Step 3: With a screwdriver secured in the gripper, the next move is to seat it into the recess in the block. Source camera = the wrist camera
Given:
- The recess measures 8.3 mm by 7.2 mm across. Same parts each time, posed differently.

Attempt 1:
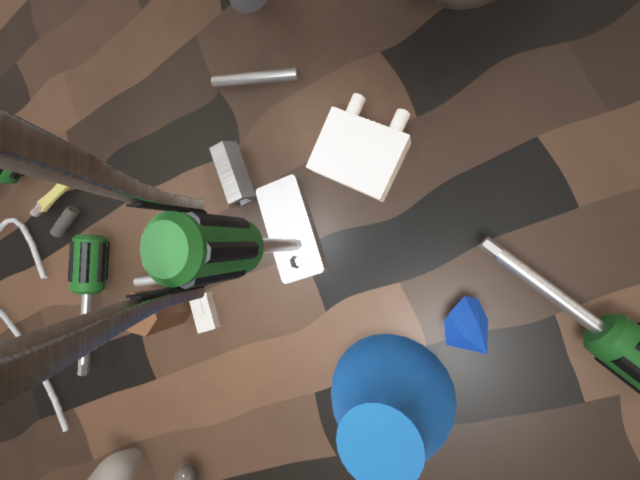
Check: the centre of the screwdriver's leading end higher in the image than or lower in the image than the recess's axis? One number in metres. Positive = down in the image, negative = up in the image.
-0.0111
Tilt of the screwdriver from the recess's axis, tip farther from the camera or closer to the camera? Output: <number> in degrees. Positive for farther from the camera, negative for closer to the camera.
1
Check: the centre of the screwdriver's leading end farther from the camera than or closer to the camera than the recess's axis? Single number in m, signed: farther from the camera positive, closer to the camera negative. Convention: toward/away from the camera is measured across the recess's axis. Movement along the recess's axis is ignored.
-0.0048
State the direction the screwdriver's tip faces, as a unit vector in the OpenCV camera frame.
[0.29, 0.00, 0.96]

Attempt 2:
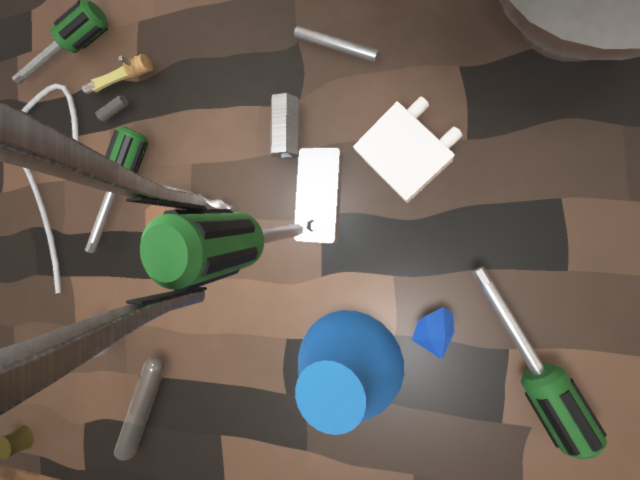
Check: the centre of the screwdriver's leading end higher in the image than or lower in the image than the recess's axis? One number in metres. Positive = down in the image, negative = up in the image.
0.0036
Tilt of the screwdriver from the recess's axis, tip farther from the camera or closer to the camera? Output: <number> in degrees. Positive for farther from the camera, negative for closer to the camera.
0
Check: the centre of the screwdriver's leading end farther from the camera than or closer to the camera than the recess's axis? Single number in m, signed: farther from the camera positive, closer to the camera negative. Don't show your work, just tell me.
-0.0013
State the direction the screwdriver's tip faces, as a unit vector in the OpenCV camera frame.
[0.30, -0.09, 0.95]

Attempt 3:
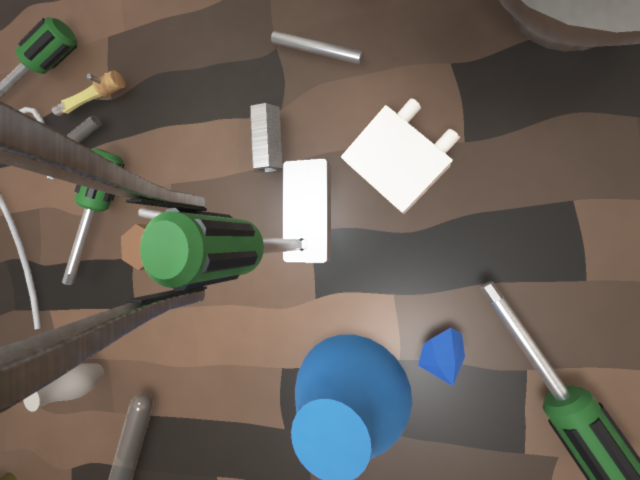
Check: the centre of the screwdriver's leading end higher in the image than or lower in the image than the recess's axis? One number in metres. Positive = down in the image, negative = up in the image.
0.0000
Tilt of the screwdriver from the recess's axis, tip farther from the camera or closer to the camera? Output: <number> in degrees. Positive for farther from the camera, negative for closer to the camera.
0
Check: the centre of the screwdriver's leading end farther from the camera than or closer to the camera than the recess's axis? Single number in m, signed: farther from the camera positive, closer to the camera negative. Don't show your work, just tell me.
0.0000
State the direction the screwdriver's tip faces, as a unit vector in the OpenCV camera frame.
[0.29, 0.00, 0.96]

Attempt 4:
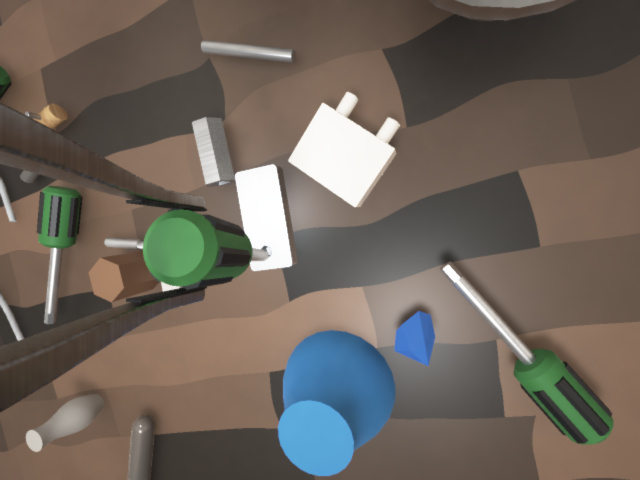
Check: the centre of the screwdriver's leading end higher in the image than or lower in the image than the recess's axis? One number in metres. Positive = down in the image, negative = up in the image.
0.0017
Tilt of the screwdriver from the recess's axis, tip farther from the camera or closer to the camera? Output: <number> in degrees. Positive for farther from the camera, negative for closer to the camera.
14
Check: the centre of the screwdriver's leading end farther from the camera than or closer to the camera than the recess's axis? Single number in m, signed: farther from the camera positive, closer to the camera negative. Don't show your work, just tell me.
-0.0009
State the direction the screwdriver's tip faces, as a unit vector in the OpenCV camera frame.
[0.07, 0.07, 1.00]
